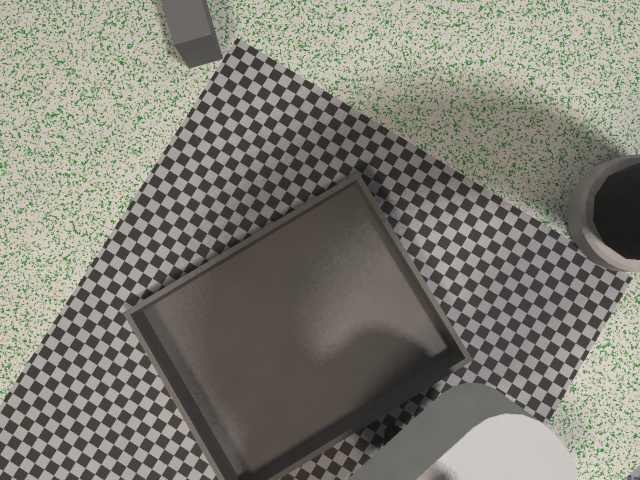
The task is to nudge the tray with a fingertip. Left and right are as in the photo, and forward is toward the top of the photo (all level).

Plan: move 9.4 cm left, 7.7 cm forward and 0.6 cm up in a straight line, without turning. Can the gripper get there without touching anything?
No.
